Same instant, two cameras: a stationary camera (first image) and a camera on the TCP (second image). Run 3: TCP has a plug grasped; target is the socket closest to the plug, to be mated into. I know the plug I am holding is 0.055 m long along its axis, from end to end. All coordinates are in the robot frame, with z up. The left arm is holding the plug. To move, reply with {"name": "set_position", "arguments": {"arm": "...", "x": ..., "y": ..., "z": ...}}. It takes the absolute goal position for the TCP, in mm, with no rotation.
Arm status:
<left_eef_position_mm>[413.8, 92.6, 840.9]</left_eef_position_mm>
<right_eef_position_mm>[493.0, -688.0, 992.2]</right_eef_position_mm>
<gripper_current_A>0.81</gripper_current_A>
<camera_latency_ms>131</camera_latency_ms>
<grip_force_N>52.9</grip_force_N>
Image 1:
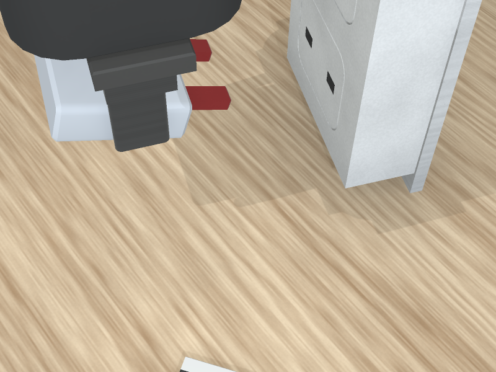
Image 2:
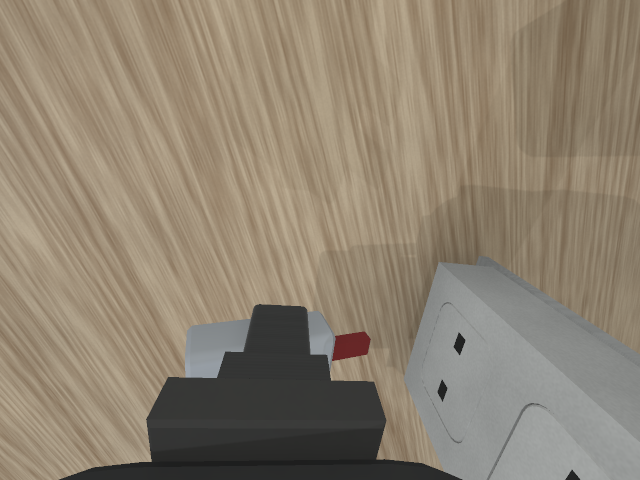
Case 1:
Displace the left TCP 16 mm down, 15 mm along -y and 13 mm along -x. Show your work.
Now at [413.8, 92.6, 840.9]
Move by [-13.0, -15.0, -16.0]
x: 413.8 - 13.0 = 400.8
y: 92.6 - 15.0 = 77.6
z: 840.9 - 16.0 = 824.9
Answer: {"name": "set_position", "arguments": {"arm": "left", "x": 400.8, "y": 77.6, "z": 824.9}}
